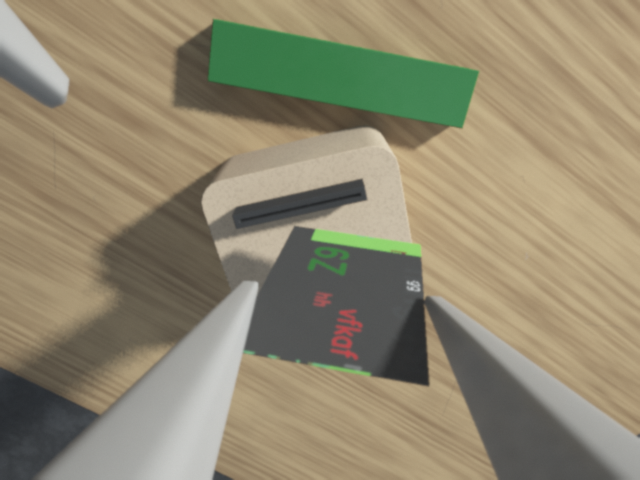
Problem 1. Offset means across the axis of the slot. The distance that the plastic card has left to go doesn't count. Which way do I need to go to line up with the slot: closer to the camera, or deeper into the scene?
Closer to the camera.
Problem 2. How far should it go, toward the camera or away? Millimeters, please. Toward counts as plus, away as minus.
+9.8 mm
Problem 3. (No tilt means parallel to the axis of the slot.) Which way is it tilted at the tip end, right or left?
right
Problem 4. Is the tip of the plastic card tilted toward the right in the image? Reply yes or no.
yes
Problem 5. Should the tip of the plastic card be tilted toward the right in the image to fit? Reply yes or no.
no
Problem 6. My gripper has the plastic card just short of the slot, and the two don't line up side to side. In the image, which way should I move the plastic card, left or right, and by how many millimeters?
Left, 23.9 mm
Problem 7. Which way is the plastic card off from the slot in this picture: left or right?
right
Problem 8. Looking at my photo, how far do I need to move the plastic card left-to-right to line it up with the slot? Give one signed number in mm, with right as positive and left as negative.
-23.9 mm
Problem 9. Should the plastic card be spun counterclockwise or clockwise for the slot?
Counterclockwise
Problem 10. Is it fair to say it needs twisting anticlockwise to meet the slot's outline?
Yes
